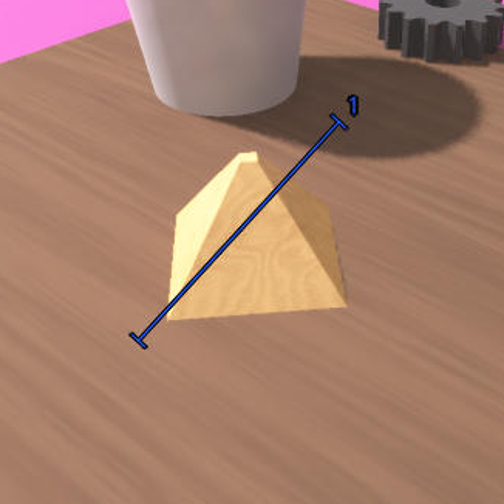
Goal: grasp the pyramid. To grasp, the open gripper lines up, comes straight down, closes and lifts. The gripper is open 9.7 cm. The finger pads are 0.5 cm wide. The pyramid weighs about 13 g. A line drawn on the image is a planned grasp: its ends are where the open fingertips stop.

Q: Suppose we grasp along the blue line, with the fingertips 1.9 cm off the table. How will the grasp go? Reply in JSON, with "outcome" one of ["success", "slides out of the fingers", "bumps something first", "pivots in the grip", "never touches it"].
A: {"outcome": "slides out of the fingers"}
